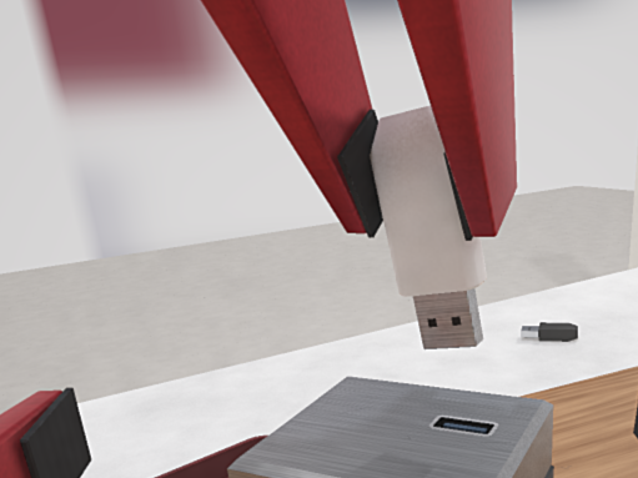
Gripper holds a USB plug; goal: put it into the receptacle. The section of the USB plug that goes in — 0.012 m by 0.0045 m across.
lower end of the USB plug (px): [453, 345]
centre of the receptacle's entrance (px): [463, 425]
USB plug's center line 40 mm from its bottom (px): [415, 142]
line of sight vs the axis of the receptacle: 63 degrees
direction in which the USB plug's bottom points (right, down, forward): [0.20, 0.92, 0.33]
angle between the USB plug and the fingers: 30 degrees
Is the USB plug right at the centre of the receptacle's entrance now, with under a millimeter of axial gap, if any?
no
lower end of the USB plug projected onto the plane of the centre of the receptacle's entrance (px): [456, 425]
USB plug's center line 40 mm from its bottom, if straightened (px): [446, 138]
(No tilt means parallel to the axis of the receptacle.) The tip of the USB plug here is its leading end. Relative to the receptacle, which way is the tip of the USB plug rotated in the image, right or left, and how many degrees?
Right, 8 degrees
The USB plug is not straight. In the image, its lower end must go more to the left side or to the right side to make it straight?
left
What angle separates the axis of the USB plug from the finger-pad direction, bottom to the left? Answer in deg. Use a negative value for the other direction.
-9
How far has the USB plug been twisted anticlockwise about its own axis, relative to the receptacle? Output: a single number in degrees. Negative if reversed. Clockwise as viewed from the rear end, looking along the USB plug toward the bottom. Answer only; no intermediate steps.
-1
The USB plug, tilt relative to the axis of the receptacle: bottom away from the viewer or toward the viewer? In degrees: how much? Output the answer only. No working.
toward, 3 degrees
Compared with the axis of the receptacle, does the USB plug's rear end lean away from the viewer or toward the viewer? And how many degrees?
away, 3 degrees
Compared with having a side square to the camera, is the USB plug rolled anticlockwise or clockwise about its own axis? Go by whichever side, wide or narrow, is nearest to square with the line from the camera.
clockwise
